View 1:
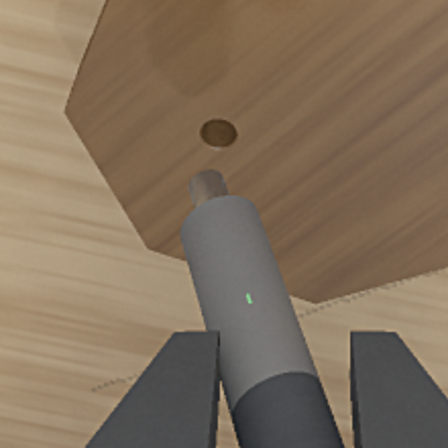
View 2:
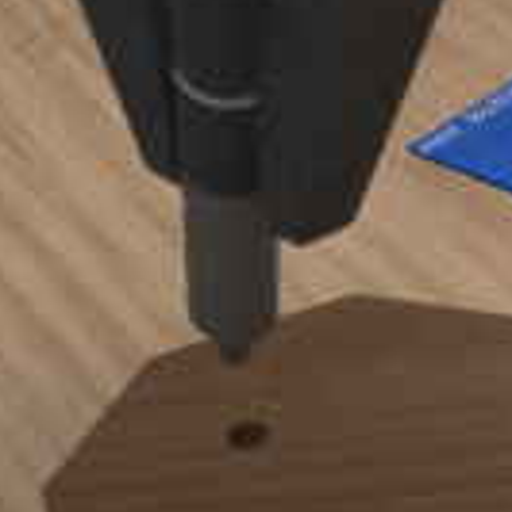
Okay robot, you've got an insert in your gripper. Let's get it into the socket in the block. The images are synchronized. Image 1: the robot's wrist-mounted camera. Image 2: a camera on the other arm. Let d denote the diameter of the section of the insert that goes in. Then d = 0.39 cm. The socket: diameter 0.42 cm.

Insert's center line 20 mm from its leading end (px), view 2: (230, 206)
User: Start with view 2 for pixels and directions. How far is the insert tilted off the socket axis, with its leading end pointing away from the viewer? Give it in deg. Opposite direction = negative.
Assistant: 19
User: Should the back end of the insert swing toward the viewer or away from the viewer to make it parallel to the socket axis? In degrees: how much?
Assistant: Away, 19°
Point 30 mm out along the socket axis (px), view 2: (186, 159)
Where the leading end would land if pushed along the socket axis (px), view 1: (213, 126)
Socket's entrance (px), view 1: (218, 134)
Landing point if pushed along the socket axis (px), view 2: (251, 426)
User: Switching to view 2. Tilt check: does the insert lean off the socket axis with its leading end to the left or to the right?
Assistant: Left
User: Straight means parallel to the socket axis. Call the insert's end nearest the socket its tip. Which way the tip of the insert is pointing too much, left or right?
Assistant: It points too much to the left.
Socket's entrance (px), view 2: (246, 434)
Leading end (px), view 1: (205, 182)
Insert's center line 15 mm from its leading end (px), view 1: (243, 299)
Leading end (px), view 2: (234, 348)
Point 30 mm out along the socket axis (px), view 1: (189, 357)
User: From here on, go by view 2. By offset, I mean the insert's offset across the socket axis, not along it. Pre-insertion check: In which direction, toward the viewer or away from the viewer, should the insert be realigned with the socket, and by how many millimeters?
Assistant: Toward the viewer, 1 mm
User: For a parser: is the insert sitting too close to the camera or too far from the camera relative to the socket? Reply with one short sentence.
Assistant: It is too far from the camera.
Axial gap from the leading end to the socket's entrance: 9 mm
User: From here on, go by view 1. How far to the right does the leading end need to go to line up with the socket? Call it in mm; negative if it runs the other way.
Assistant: 1
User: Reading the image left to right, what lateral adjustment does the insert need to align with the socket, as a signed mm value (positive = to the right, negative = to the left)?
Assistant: +1 mm
